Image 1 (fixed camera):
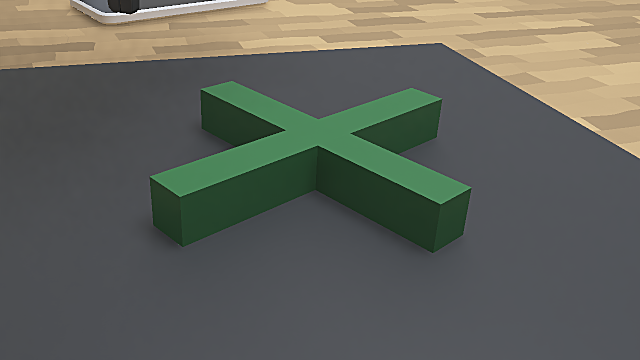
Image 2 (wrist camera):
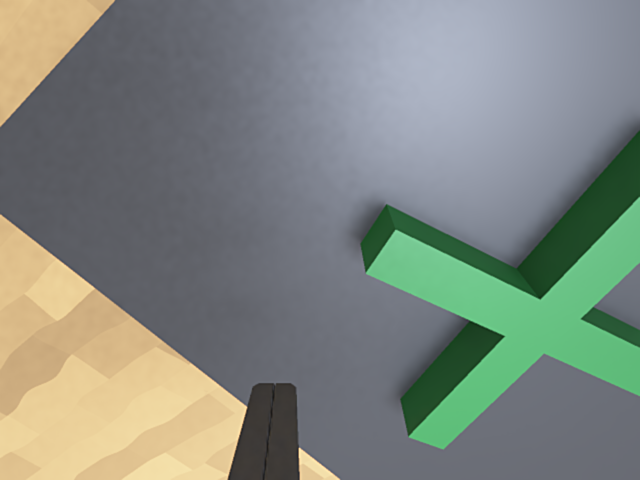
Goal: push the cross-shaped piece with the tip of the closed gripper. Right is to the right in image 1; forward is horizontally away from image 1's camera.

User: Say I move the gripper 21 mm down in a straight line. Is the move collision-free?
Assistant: Yes.
